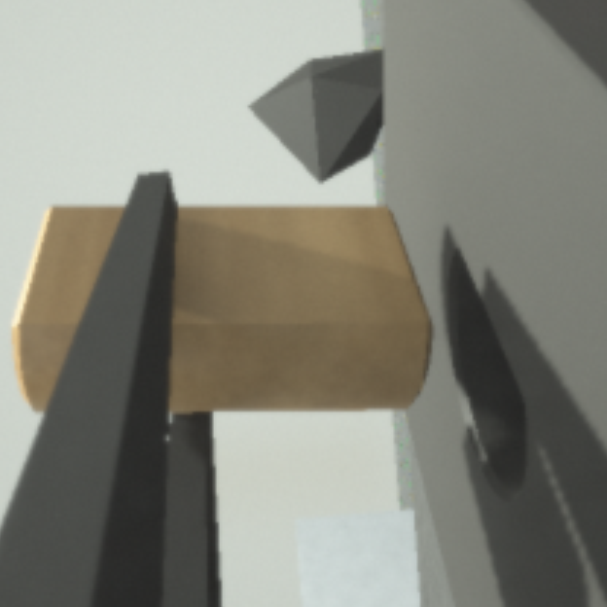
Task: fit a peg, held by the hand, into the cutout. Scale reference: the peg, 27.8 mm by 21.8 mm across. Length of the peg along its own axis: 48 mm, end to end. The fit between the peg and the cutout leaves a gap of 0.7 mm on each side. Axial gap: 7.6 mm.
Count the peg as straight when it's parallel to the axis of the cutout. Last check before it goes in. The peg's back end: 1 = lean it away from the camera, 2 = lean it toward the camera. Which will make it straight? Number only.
1
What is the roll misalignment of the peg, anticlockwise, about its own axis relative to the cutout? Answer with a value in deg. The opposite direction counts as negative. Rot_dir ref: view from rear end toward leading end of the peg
0
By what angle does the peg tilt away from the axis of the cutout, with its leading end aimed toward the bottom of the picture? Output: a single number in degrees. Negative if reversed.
5
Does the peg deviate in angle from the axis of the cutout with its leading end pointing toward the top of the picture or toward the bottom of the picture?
Down
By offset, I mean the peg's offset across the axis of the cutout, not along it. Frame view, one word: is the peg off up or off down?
up
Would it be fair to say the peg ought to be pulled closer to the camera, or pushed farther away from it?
pulled
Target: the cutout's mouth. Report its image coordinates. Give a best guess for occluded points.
(480, 368)
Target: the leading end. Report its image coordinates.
(402, 303)
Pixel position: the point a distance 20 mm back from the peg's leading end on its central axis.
(253, 303)
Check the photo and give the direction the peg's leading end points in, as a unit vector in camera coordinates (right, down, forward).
[1.00, 0.00, 0.03]
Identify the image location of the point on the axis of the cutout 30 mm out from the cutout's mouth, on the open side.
(240, 391)
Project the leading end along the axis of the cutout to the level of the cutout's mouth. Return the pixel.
(459, 297)
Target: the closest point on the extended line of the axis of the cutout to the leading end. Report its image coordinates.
(418, 374)
